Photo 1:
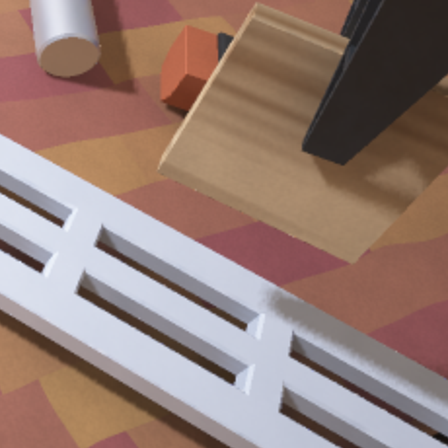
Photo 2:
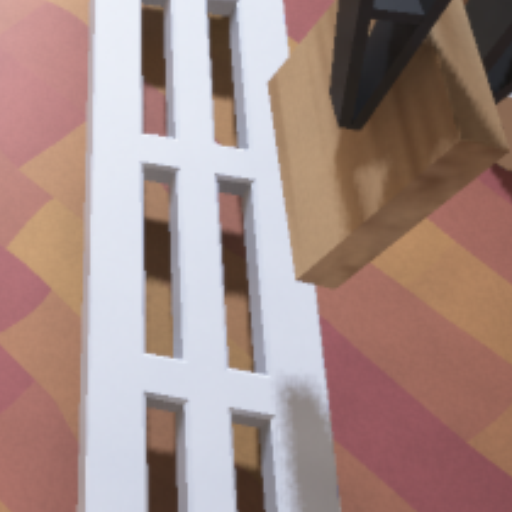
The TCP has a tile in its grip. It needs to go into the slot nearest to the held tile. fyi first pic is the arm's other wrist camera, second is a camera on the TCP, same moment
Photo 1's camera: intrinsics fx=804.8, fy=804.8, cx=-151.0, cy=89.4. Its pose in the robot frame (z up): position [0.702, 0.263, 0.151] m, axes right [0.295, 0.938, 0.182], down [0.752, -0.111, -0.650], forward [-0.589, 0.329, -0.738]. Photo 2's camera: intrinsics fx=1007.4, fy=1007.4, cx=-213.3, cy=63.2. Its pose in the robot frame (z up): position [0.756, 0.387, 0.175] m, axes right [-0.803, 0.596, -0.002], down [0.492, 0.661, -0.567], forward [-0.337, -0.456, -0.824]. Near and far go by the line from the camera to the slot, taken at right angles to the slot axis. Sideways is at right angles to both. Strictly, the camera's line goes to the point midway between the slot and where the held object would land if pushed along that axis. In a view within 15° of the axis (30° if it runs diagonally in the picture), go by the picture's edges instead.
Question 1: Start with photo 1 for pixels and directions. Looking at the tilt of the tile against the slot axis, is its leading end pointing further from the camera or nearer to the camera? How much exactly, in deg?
Nearer, 4.2 deg

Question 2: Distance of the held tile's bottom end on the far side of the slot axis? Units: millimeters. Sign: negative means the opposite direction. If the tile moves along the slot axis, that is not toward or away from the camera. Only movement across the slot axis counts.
-2.9

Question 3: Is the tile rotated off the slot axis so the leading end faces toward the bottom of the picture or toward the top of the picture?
Down

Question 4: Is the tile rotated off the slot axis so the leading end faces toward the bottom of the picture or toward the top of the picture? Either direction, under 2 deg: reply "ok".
Down
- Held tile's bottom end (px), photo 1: (253, 207)
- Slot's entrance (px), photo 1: (178, 278)
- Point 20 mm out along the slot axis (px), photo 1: (229, 228)
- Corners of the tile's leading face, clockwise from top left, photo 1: (162, 155), (353, 244), (352, 265), (156, 172)
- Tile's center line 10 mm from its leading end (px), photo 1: (282, 169)
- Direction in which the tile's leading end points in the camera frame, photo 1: [-0.17, 0.74, 0.65]
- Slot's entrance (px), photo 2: (242, 269)
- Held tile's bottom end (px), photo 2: (298, 179)
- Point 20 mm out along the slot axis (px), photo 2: (290, 217)
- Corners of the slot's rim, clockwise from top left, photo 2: (218, 177), (252, 182), (268, 373), (230, 366)
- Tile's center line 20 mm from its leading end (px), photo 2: (376, 100)
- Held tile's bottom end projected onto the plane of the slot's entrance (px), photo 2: (224, 262)
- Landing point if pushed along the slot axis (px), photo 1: (172, 287)

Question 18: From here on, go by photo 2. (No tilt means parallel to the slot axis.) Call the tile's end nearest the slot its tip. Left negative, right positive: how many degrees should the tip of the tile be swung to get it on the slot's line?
2.2°

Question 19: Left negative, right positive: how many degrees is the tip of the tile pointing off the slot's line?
-2.2°

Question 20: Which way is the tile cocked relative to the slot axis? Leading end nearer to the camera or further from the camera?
Nearer
